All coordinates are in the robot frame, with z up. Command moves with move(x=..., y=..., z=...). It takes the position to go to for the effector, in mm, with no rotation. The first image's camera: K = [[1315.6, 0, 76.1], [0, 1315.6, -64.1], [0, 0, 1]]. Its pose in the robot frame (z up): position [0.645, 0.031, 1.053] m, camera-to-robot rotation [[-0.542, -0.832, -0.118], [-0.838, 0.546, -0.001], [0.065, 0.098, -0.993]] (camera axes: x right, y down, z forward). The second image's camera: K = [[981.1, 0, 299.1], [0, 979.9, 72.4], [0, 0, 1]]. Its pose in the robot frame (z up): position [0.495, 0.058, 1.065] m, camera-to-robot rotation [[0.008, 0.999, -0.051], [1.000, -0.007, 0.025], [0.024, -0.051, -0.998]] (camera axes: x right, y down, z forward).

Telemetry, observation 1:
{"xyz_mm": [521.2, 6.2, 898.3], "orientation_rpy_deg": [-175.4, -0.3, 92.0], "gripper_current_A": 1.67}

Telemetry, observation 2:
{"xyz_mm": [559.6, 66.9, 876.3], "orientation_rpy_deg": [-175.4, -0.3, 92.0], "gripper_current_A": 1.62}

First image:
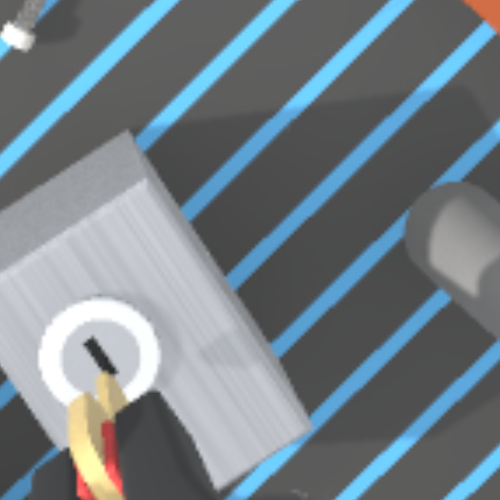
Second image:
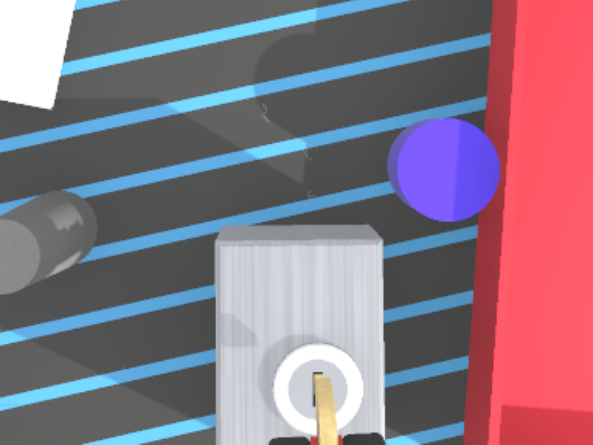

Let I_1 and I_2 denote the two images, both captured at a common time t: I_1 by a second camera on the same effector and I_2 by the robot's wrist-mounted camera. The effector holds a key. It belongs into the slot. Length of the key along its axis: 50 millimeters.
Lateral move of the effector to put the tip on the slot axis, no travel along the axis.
move(x=562.4, y=66.9, z=876.3)

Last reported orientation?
[-175.4, -0.3, 92.0]

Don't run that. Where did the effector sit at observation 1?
[521.2, 6.2, 898.3]

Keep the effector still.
move(x=559.6, y=66.9, z=876.3)
